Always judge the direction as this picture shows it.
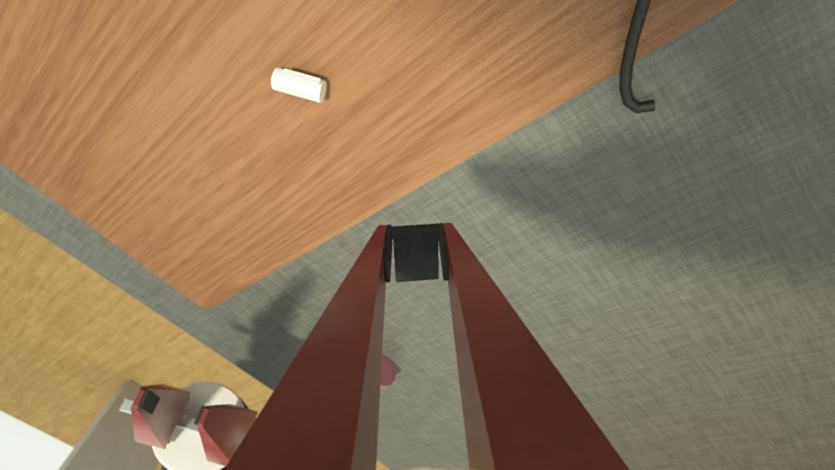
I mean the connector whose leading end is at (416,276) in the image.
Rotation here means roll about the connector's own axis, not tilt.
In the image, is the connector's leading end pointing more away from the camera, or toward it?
Away
